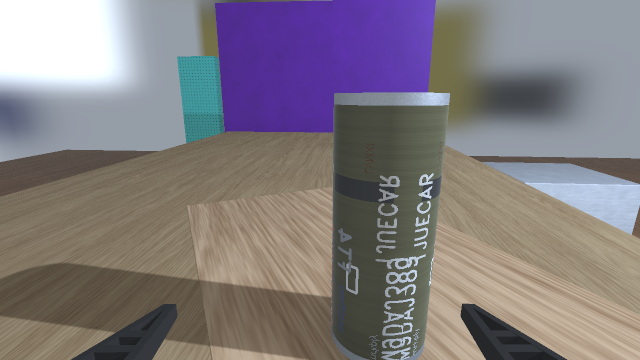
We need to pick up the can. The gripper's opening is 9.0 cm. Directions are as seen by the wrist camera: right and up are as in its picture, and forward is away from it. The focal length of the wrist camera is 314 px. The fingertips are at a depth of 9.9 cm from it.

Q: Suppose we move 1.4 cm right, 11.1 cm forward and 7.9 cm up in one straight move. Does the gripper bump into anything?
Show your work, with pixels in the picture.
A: Path of the gripper's tip: [319, 310] to [340, 124]
Height above the table: 6.7 cm to 11.5 cm
After 5.2 cm, a finger hits the can at [430, 209].
Answer: Yes
